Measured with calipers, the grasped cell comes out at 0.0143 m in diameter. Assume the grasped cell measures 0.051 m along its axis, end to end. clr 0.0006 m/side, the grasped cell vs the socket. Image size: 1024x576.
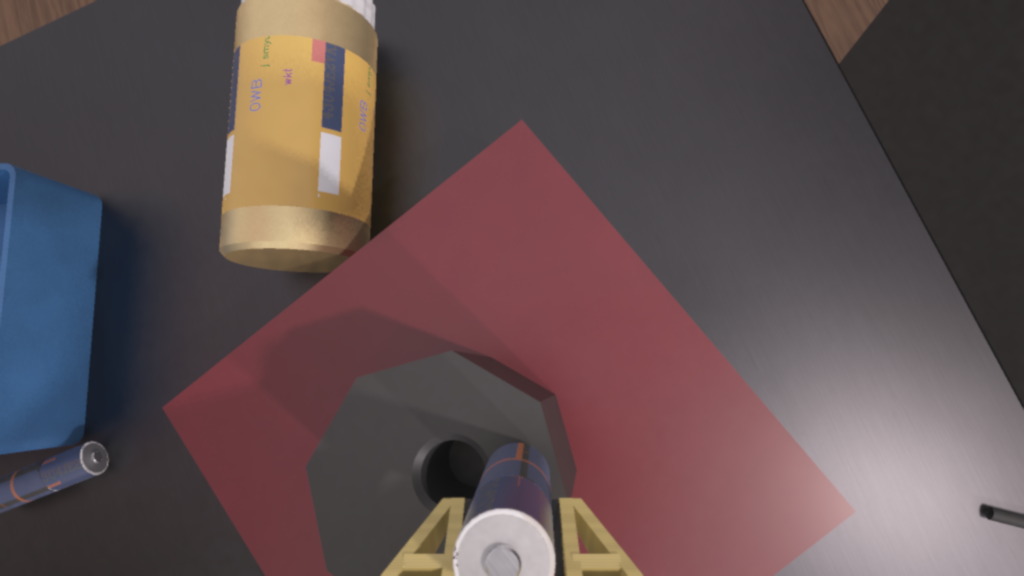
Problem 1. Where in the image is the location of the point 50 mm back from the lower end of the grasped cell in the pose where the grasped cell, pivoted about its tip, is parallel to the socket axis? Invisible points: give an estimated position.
[472, 533]

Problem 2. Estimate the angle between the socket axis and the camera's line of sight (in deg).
16 deg

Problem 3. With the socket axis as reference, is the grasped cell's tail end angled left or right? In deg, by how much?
Right, 5 deg

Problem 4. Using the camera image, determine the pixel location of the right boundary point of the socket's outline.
[484, 476]

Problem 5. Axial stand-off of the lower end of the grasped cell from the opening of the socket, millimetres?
2.6 mm

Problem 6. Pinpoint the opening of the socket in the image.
[451, 475]

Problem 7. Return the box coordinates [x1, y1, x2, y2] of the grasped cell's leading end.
[485, 442, 549, 508]

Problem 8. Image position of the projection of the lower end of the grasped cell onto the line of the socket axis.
[448, 477]

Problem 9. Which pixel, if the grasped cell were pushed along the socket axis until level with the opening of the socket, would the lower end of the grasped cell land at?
[518, 473]

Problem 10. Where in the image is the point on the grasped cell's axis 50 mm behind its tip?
[503, 562]

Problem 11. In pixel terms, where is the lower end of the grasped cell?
[517, 475]

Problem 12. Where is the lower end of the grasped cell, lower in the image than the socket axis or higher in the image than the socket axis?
Higher

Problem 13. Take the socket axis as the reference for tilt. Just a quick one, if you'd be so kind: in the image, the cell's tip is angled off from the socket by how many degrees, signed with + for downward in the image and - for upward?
-4°

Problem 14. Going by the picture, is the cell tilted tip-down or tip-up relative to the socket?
tip-up

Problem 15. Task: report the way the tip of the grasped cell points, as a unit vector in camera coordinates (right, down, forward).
[0.05, 0.07, 1.00]

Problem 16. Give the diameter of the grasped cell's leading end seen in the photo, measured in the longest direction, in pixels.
66 px

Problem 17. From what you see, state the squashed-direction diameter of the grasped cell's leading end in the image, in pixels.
64 px
